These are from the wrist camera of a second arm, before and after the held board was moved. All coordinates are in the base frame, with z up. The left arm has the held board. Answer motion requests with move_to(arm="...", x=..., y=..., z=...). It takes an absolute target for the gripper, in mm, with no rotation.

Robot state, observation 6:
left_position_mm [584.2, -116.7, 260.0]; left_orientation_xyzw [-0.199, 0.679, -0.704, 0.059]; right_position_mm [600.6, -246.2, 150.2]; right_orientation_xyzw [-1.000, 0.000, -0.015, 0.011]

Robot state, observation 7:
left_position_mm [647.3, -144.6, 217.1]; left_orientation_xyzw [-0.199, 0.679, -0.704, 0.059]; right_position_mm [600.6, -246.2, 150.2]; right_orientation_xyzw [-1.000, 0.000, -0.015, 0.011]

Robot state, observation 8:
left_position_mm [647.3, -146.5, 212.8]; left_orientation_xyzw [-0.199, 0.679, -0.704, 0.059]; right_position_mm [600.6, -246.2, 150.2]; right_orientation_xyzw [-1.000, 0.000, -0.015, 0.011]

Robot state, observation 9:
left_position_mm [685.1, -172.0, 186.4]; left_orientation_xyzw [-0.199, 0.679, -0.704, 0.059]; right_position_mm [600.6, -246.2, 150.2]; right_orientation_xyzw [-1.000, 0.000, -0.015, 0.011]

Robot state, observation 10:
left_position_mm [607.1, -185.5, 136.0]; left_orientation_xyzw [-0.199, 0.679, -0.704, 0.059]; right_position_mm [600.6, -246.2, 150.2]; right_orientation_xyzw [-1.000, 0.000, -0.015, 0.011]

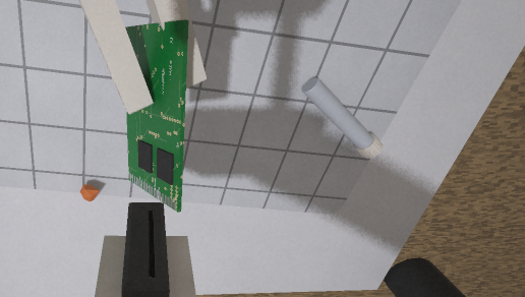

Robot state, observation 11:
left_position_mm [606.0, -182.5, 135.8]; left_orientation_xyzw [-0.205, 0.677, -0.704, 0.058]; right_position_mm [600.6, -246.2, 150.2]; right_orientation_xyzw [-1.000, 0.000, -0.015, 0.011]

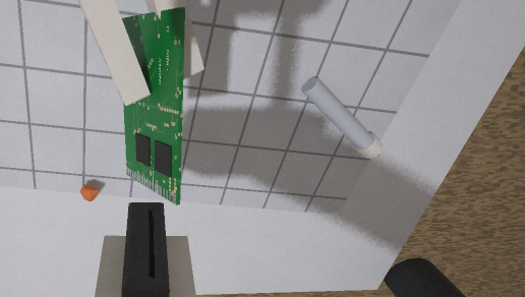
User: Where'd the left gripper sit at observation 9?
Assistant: [685.1, -172.0, 186.4]
